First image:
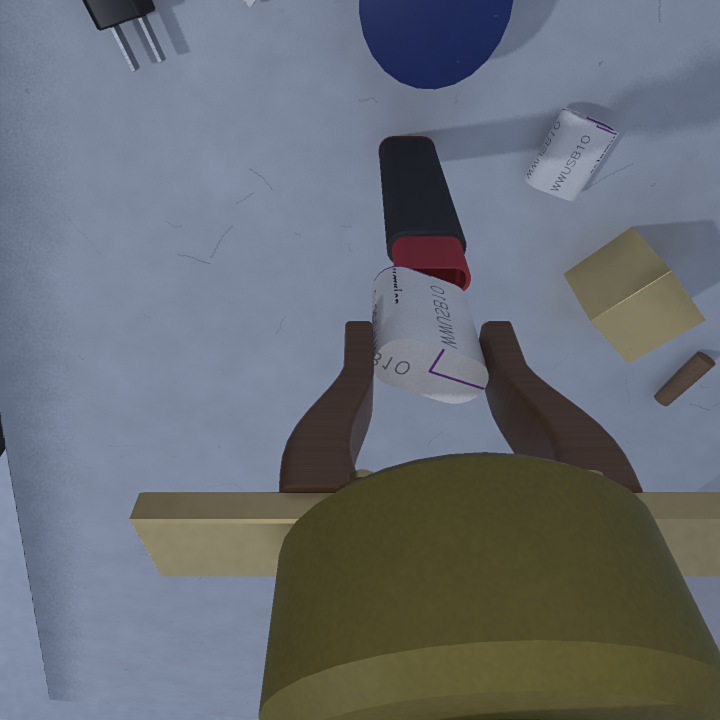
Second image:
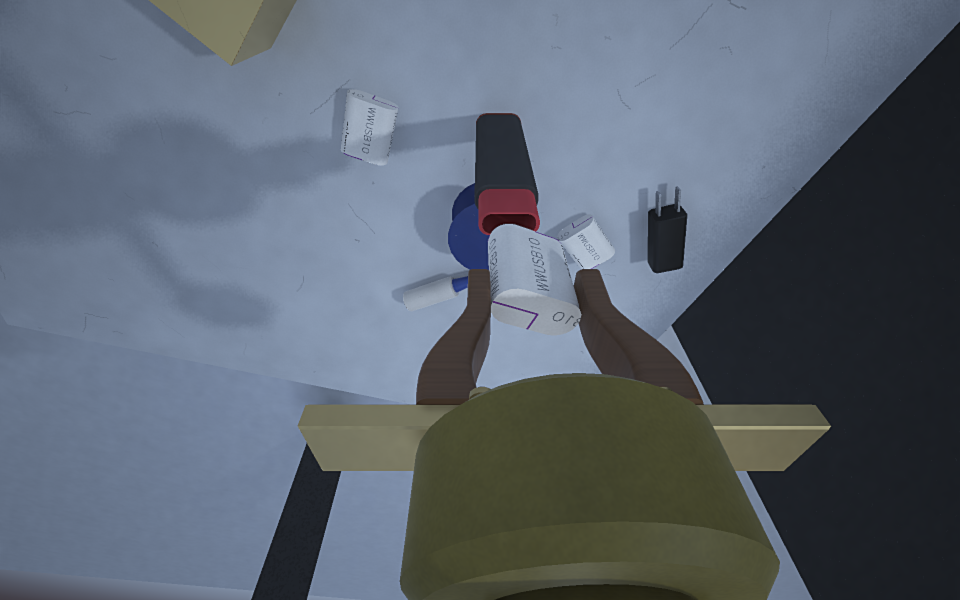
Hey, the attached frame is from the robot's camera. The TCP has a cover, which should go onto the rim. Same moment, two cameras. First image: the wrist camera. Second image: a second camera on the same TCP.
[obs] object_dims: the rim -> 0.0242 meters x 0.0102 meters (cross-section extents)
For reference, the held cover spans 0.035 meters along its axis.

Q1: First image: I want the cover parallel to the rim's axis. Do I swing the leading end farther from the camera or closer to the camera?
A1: Closer

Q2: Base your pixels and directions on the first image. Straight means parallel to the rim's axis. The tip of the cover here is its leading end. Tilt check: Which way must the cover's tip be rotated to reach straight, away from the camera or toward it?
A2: The tip must be rotated 2° toward the camera.

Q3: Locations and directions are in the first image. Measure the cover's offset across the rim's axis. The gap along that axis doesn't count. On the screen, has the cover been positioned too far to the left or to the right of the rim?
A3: It has been positioned too far to the left.
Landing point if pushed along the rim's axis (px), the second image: (523, 229)
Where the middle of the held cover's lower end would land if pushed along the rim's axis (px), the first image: (415, 274)

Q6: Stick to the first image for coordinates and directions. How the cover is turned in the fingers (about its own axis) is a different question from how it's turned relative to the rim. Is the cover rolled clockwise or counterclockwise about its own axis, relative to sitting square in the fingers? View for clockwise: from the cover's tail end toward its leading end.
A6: Clockwise
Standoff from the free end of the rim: 12.5 mm
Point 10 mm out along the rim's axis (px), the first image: (436, 298)
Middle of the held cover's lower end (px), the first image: (419, 296)
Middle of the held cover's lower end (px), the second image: (525, 247)
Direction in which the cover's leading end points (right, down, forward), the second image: [-0.01, -0.69, 0.73]
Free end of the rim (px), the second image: (509, 224)
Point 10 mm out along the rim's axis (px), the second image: (510, 237)
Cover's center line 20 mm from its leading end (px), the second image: (531, 282)
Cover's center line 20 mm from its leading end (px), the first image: (425, 336)
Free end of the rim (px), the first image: (432, 280)

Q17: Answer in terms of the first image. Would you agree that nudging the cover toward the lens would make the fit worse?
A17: Yes

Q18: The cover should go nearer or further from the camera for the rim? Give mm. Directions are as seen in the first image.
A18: Further, 3.7 mm.

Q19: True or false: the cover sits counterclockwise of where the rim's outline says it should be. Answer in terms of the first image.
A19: False.

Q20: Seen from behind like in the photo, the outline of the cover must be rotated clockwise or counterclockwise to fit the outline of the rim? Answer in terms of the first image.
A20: counterclockwise
